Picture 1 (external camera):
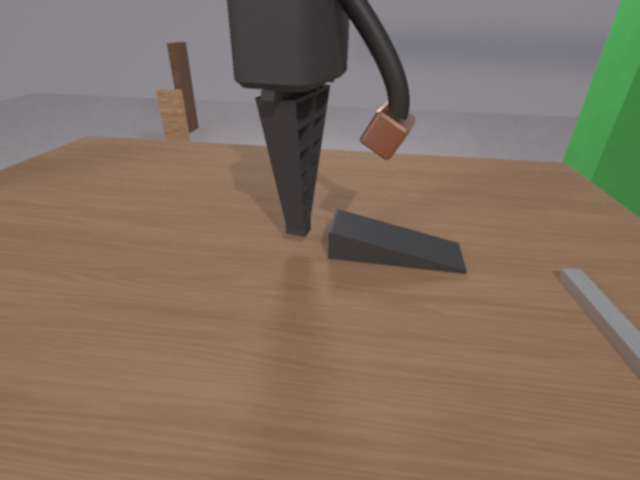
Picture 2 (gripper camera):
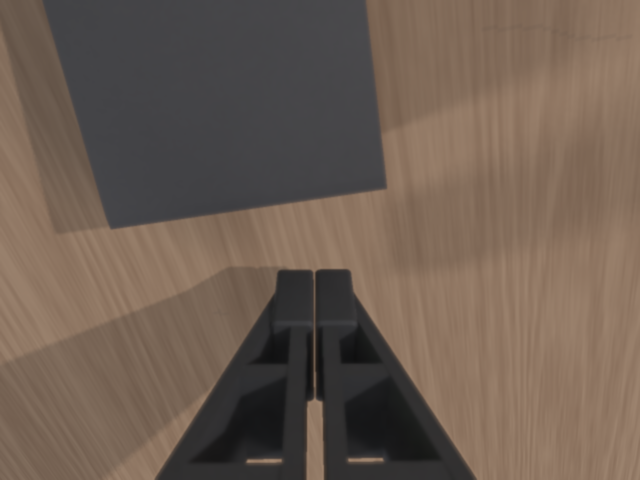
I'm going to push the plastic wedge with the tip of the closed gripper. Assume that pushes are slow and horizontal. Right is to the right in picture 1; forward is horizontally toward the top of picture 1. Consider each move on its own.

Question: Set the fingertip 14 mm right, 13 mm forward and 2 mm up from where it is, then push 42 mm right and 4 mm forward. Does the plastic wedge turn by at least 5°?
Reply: Yes.

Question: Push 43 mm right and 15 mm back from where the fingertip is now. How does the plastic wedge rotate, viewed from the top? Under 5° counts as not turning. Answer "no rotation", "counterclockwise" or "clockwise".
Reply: counterclockwise

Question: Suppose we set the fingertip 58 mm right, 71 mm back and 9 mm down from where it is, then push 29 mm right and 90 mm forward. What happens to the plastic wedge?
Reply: It slides, and turns counterclockwise by about 35° (seen from above).

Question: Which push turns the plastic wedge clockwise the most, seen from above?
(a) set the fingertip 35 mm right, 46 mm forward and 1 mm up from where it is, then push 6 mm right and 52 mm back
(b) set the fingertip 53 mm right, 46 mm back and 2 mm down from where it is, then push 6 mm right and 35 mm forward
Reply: (b)

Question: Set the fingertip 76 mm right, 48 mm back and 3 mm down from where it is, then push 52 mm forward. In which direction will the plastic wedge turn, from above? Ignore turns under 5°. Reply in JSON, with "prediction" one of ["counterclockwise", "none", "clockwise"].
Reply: {"prediction": "counterclockwise"}

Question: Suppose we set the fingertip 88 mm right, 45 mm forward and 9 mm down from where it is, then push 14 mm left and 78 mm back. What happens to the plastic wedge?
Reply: It slides, and turns clockwise by about 40° (seen from above).

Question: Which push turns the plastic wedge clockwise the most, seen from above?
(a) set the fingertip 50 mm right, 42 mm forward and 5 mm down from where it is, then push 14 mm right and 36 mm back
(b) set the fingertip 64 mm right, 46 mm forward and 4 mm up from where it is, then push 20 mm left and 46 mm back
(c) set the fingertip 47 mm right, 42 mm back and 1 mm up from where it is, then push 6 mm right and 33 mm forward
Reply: (c)

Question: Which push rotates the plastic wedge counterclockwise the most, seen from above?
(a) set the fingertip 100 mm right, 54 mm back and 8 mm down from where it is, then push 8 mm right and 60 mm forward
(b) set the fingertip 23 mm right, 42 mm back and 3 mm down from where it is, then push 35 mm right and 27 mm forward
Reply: (a)
